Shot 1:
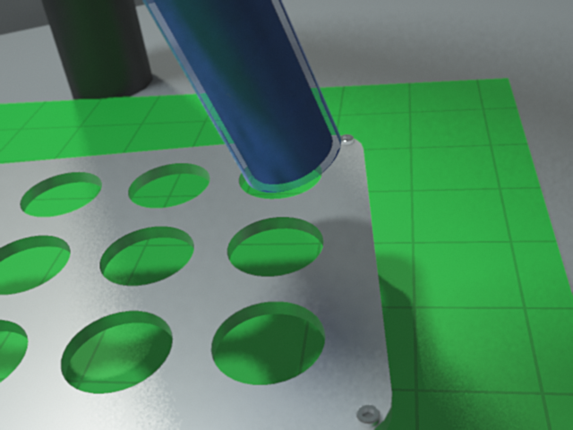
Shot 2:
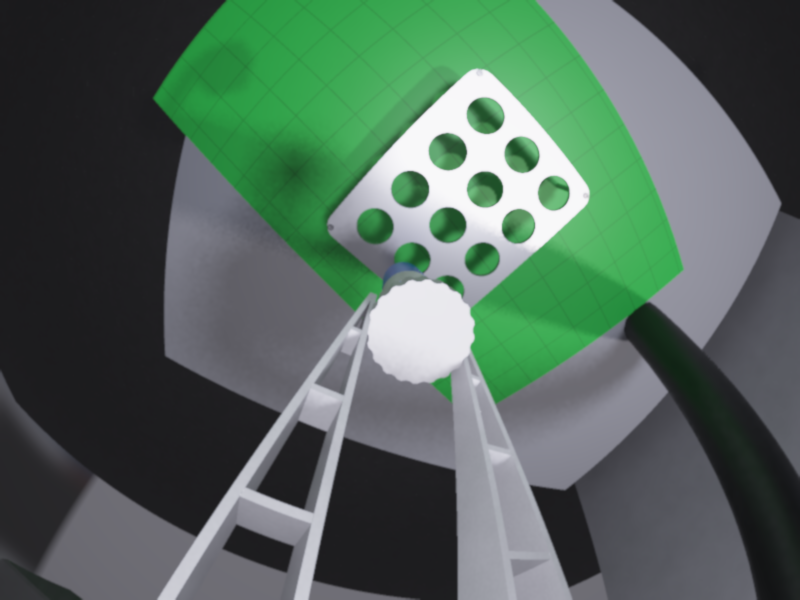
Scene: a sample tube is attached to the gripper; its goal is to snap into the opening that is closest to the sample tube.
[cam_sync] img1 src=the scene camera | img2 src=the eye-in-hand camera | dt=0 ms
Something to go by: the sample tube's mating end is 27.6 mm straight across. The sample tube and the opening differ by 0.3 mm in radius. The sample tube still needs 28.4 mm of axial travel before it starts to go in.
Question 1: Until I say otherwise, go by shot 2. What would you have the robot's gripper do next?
Swing the sample tube's rear end 4° left and 16° farther from the camera, pivoting on its tip. Move the sample tube 5.4 mm right and 6.7 mm closer to the camera. Then guide it straight in.
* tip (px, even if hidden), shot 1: [293, 158]
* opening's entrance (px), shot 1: [275, 245]
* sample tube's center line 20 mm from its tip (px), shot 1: [263, 98]
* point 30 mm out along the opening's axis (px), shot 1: [260, 155]
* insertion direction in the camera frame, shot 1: [0.12, 0.81, 0.57]
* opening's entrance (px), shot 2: [412, 259]
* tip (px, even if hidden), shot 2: [402, 281]
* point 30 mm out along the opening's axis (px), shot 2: [411, 274]
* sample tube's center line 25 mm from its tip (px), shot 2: [404, 287]
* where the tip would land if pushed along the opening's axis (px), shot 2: [404, 267]
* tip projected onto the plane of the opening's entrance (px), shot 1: [304, 243]
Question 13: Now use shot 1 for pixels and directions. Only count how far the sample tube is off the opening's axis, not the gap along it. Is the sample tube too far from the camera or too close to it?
Too close to the camera, by 1.1 mm.
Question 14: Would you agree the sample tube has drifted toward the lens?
Yes
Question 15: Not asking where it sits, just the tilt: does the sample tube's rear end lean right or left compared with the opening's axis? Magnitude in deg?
16° left
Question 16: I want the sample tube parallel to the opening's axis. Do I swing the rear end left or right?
right
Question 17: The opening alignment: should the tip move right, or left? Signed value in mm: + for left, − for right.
8.5
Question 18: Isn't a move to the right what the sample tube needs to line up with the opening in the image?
No
